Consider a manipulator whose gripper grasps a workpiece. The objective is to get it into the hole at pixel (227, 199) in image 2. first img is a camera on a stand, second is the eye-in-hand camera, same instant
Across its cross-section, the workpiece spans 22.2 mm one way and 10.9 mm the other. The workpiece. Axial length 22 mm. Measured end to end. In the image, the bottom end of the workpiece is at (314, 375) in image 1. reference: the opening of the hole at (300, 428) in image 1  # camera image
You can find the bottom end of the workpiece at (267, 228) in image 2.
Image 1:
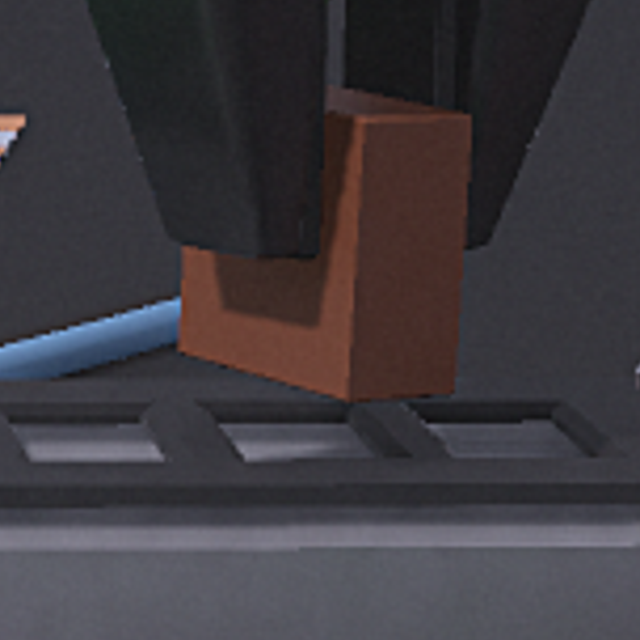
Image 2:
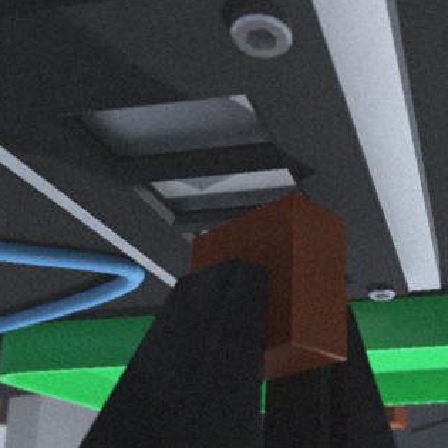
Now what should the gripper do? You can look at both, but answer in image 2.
Tilt the workpiece's rear end 3° away from the viewer, pivoting on its leading end. Roll it 29° clockwise, as seen from its rear end. Move the workpiece 6.2 mm to the left and 2.3 mm away from the viewer. Then push it straight in.
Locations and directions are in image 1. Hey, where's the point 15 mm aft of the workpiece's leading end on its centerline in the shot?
(325, 190)
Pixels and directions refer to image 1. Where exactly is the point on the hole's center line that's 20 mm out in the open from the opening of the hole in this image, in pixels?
(304, 185)
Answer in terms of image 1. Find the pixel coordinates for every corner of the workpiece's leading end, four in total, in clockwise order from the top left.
(177, 354), (283, 347), (454, 396), (346, 404)
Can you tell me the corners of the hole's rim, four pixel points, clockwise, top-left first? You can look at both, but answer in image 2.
(140, 188), (286, 173), (307, 208), (175, 221)
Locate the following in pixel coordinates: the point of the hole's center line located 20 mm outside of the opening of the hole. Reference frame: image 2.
(223, 320)
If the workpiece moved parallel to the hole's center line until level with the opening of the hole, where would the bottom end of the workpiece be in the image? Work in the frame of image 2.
(267, 195)
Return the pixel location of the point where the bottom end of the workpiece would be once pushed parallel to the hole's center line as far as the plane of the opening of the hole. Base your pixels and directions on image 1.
(312, 444)
